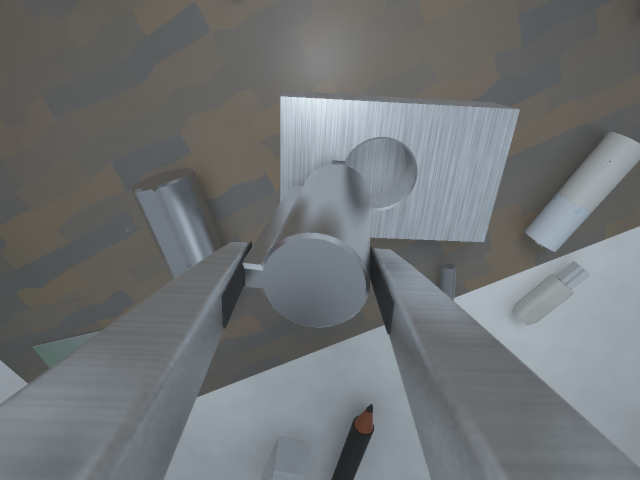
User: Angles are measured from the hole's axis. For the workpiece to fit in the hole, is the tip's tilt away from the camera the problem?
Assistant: Yes
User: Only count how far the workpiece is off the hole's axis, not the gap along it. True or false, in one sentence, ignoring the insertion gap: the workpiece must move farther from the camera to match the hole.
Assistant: False, it must not move farther from the camera.
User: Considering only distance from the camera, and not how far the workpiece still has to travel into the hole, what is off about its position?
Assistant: It is too far from the camera
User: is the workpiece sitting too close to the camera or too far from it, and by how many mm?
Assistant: too far from the camera, 2.4 mm
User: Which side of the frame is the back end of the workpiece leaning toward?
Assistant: Left
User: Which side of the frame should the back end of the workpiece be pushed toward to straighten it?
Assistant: Right
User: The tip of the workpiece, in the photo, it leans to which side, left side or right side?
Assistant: right
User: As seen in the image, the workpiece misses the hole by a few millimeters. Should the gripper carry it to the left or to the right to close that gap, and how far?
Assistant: To the right, 23.9 mm
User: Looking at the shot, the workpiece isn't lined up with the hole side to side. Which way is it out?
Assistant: Left
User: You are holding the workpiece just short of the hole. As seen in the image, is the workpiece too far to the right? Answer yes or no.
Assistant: No
